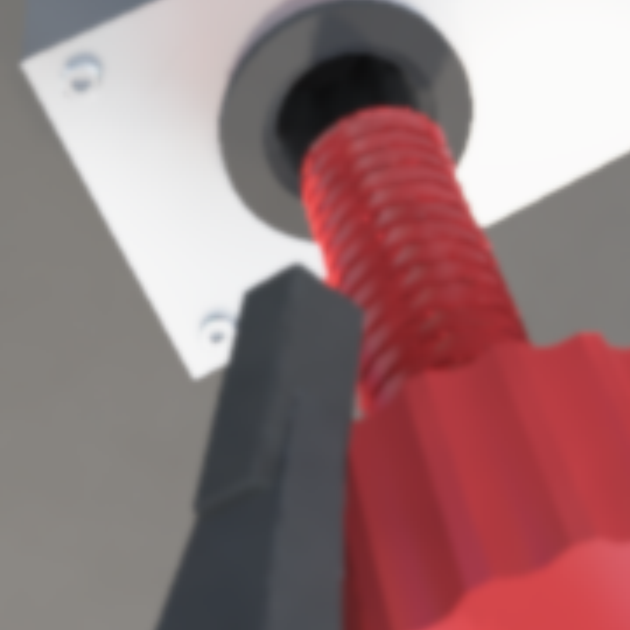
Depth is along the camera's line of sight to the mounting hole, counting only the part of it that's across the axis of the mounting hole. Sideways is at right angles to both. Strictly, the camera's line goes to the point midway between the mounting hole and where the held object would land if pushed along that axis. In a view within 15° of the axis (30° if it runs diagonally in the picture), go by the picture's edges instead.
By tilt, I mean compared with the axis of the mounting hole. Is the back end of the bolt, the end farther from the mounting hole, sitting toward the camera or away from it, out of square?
Away from it

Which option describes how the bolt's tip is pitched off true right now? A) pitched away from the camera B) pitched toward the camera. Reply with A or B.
B
